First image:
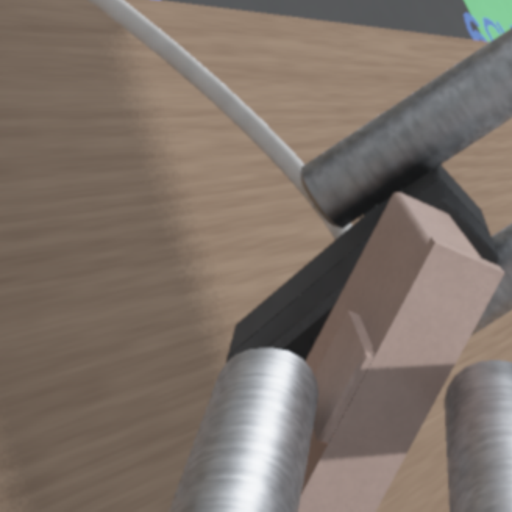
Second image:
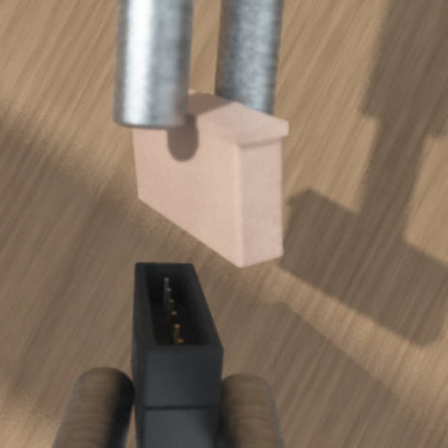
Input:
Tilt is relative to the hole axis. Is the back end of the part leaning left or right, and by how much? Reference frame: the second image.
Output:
Left, 7°
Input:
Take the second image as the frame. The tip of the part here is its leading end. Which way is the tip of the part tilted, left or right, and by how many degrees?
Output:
Right, 7 degrees
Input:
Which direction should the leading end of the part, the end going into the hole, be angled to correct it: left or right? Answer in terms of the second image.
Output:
left
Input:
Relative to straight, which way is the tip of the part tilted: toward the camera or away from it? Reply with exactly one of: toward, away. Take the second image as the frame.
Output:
away
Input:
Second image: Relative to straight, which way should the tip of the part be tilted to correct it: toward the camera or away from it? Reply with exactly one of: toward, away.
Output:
toward
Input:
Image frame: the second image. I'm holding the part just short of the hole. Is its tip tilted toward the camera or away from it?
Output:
Away from the camera.
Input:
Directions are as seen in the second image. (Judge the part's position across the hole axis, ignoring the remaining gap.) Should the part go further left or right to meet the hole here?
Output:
left
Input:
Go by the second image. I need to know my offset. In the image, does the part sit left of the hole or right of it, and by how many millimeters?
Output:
Right of it, 5 mm
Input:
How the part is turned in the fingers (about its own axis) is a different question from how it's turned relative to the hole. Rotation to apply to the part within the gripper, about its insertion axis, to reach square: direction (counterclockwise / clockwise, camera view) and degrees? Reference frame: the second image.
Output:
counterclockwise, 24°
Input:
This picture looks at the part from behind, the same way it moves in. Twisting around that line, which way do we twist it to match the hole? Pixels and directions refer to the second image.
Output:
Clockwise.
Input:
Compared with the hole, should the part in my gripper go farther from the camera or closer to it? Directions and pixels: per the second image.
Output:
It should go farther from the camera.
